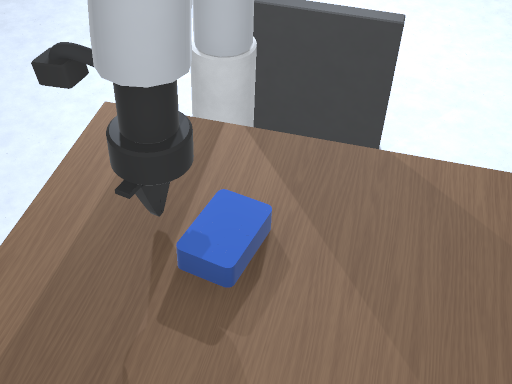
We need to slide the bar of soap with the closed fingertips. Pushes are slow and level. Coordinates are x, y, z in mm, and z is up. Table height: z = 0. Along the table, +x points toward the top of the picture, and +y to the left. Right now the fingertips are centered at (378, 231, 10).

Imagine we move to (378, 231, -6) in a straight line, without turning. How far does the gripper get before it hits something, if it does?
About 11 mm
